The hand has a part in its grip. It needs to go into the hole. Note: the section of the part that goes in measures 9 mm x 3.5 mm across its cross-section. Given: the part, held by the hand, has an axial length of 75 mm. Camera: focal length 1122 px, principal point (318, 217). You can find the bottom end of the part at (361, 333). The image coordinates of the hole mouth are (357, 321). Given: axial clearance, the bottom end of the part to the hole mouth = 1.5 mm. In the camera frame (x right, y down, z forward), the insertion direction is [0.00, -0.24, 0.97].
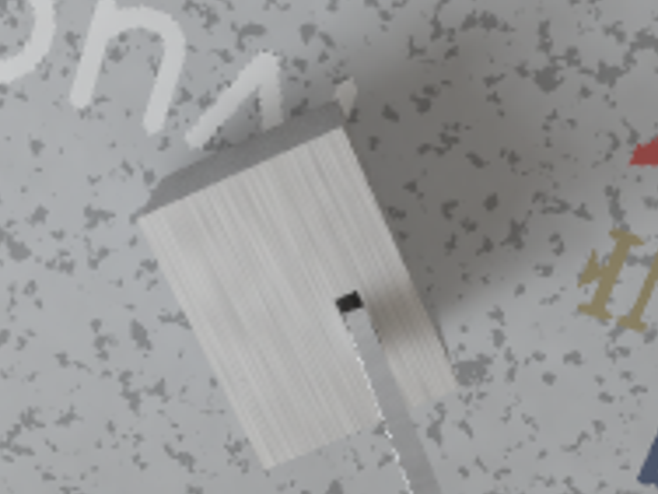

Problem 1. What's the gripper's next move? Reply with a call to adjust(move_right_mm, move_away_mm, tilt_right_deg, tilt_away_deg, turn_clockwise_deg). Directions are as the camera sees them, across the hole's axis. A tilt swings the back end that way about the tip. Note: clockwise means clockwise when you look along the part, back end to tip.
adjust(-0.4, -1.5, -9, -14, -6)
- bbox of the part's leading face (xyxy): [343, 306, 379, 359]
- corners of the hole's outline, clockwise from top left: (333, 300), (356, 290), (381, 342), (358, 351)
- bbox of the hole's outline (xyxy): [333, 290, 381, 351]
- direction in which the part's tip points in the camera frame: [-0.18, -0.45, 0.88]
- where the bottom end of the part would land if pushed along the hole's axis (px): (361, 330)
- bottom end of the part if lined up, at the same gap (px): (357, 324)
